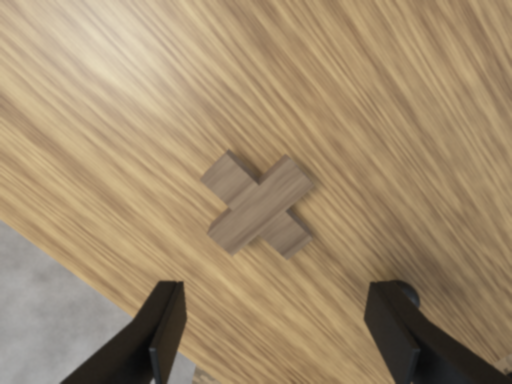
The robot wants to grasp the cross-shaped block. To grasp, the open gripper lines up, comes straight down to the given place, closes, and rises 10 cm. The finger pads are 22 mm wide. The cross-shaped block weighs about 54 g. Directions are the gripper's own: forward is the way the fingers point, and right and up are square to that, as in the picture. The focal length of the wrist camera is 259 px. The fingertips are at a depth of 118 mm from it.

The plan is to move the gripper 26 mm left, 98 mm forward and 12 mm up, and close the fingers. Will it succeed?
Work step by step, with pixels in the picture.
Open fingertips: [183, 200] and [286, 200]
Their height above the table: 11 mm
Way in: a finger hits the cross-shaped block at [286, 236].
Answer: No
